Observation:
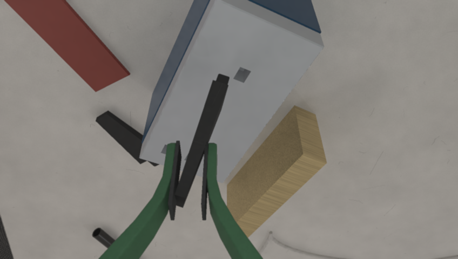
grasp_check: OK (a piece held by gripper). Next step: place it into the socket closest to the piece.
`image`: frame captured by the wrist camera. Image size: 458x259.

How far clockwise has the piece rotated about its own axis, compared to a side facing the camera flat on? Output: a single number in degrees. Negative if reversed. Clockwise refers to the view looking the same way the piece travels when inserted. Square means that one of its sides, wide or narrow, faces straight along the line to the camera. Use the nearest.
-3
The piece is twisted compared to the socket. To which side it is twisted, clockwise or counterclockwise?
Counterclockwise
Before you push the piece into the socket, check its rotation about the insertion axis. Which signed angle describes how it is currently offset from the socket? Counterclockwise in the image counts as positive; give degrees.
+14°
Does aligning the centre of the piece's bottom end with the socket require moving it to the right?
yes
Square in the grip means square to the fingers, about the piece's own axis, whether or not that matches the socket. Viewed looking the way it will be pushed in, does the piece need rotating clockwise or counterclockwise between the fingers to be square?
counterclockwise
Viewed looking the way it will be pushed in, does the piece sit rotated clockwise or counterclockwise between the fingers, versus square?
clockwise
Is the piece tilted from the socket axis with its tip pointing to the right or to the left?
right
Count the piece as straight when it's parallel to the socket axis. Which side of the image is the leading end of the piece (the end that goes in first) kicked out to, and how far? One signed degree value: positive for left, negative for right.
-16°
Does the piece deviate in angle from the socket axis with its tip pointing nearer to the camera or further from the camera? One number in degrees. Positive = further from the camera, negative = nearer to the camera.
-14
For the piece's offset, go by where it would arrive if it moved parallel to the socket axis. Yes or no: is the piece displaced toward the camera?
Yes
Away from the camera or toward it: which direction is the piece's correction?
Away from the camera.
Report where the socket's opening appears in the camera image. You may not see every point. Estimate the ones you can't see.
[242, 75]
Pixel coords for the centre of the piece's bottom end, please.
[223, 79]
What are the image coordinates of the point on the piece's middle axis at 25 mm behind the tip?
[206, 125]
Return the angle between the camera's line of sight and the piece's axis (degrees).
53
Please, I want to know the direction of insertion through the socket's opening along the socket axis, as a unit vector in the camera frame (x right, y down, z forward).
[0.00, -0.69, 0.72]
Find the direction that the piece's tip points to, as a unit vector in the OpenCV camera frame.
[0.27, -0.82, 0.50]
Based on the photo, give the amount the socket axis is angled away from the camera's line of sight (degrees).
36
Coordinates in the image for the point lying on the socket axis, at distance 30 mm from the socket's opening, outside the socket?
[243, 118]
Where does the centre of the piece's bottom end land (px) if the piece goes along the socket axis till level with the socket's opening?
[223, 68]
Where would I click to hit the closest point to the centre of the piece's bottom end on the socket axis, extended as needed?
[242, 85]
